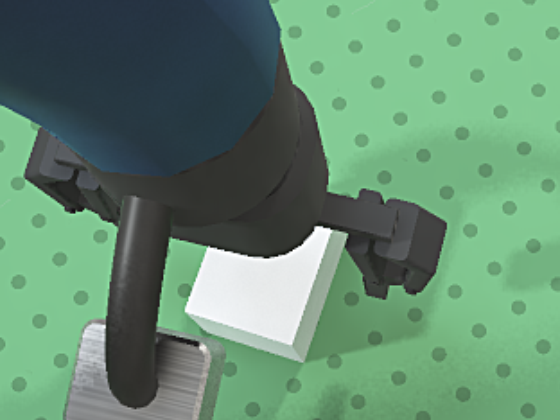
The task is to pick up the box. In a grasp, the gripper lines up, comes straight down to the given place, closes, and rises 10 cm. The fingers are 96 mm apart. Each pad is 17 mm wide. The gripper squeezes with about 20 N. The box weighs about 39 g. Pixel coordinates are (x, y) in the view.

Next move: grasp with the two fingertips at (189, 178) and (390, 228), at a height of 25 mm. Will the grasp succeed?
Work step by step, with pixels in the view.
Way in: clear.
The fingers overlap it by 23 mm from their tips.
Width at the pads: 48 mm
Once gripped, the pads press on it head-on.
Weight: about 39 g
Center of mass: (270, 271), 31 mm horizontally from the middle of where it's gripped
The pads can hold that.
Answer: Yes.
